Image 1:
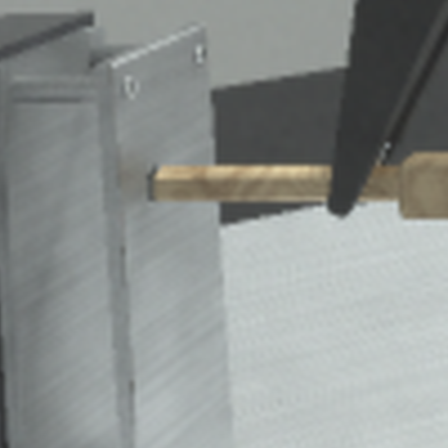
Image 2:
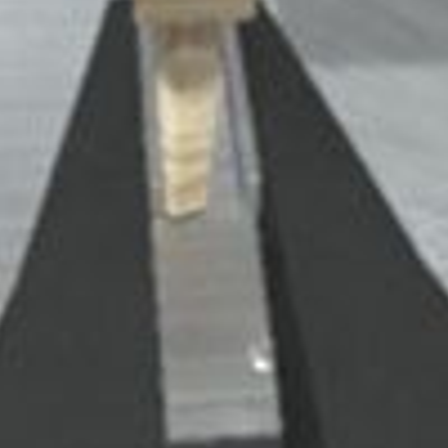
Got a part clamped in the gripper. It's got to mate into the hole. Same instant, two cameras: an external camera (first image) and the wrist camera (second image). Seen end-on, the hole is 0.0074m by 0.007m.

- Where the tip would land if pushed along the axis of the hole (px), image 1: (154, 185)
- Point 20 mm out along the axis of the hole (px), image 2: (183, 131)
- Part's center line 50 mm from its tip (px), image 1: (401, 184)
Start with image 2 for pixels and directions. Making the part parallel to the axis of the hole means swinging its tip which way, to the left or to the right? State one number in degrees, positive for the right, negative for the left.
0
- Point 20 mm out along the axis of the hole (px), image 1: (248, 183)
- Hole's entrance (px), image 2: (180, 196)
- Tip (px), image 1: (161, 185)
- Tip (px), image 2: (181, 191)
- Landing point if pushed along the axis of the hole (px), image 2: (181, 195)
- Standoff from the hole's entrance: 0.15 cm
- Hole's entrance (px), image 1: (154, 184)
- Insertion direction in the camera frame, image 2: [0.02, 0.46, 0.89]
